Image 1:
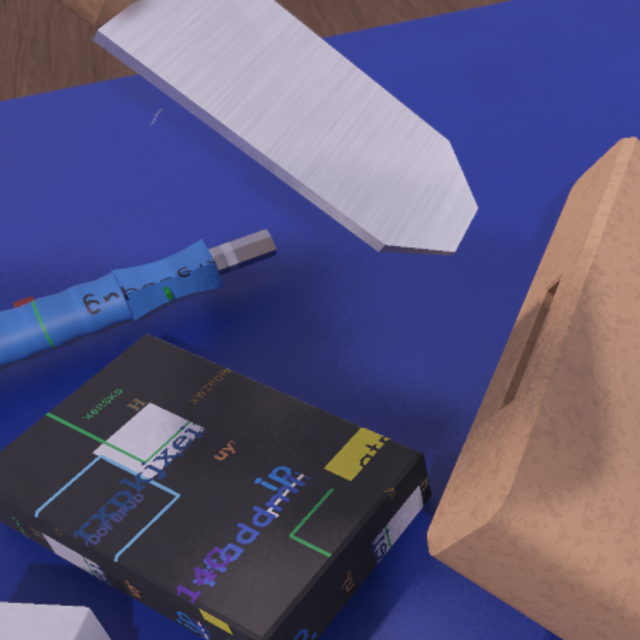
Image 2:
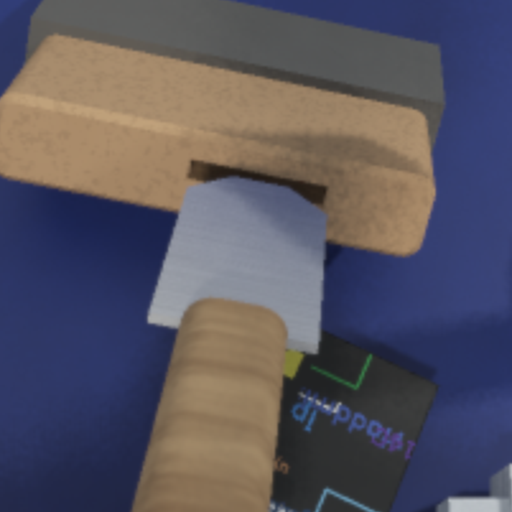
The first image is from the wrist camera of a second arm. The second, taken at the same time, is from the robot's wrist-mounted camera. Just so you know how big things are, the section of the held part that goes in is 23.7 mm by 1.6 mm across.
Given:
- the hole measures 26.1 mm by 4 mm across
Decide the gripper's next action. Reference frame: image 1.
Shift the held part 6 mm toward the bottom of the picture and 6 mm away from the viewer. Then slide it straight in.
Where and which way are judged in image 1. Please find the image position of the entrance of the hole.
(530, 339)
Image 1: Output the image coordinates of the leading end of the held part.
(465, 231)
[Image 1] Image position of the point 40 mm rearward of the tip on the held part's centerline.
(200, 26)
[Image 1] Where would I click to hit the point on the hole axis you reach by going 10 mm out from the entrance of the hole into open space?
(475, 298)
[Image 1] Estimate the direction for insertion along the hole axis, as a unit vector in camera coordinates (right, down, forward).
[0.76, 0.58, 0.30]
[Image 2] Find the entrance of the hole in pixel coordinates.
(257, 183)
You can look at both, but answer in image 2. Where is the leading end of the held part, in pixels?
(260, 183)
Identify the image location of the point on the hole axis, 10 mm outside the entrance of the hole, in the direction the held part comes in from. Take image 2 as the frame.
(253, 208)
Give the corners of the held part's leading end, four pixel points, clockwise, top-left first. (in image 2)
(233, 176), (288, 187), (287, 191), (232, 180)
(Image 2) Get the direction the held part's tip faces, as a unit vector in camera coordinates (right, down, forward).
[0.00, -0.36, 0.93]
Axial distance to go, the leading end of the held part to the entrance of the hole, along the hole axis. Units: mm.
18 mm
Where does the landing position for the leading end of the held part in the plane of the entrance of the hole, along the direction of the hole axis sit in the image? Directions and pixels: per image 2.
(267, 141)
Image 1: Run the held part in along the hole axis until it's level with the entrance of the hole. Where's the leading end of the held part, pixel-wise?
(567, 310)
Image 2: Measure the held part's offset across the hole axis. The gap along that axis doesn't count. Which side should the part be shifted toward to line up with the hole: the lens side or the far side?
the far side
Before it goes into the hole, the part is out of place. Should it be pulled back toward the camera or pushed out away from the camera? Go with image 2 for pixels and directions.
Pushed out
